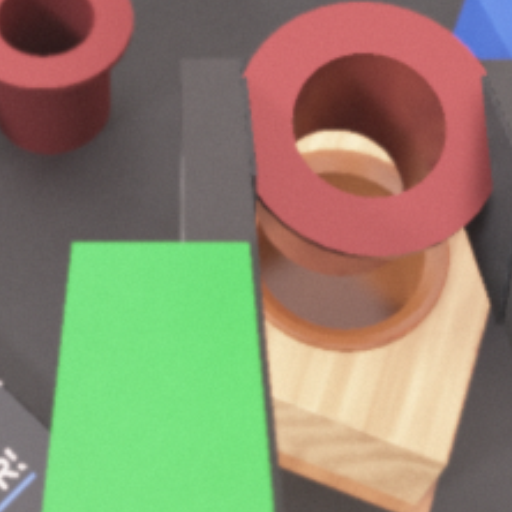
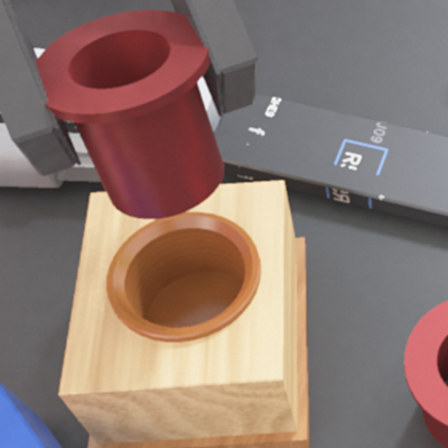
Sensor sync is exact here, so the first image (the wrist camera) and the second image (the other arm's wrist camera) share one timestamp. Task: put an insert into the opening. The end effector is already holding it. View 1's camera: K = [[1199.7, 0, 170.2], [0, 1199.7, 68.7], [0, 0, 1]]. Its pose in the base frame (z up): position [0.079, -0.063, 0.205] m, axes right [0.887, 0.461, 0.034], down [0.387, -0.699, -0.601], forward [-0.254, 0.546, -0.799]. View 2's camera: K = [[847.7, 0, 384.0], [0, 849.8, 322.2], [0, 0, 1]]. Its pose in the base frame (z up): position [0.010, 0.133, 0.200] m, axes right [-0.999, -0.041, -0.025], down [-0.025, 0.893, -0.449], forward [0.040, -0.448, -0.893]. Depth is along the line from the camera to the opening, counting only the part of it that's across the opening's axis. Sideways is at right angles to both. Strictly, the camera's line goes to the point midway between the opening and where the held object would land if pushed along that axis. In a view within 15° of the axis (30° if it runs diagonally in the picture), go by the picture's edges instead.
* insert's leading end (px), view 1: [337, 192]
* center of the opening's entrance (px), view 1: [340, 242]
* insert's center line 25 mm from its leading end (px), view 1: [364, 133]
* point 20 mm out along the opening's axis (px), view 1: [357, 187]
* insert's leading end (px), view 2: [166, 178]
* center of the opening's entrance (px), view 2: [183, 271]
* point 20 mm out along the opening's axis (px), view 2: [161, 216]
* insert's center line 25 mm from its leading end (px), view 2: [126, 74]
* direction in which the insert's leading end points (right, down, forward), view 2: [0.10, 0.64, 0.76]
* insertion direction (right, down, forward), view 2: [0.03, 0.52, 0.85]
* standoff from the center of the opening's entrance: 25.9 mm
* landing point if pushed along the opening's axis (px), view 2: [193, 252]
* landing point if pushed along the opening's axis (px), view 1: [318, 264]
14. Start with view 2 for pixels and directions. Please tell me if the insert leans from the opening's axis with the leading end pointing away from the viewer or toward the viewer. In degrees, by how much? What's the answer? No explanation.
toward, 9 deg
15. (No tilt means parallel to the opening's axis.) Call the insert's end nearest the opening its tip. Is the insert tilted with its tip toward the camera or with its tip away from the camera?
It's tilted 9° with its tip toward the camera.
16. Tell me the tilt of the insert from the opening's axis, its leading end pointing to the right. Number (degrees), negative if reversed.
0
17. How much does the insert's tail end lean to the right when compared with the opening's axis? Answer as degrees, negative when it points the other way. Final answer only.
0
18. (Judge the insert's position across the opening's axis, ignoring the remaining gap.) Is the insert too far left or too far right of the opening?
right
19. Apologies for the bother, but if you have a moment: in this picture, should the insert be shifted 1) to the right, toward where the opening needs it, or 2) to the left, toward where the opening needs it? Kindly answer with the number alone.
2
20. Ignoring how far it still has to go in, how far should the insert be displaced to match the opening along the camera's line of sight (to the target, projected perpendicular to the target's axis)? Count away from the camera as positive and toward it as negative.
-3.9 mm
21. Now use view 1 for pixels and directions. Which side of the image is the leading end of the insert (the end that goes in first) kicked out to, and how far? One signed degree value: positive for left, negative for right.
3°
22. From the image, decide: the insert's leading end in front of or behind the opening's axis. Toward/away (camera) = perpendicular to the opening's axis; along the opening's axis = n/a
in front
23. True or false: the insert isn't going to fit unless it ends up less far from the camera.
False
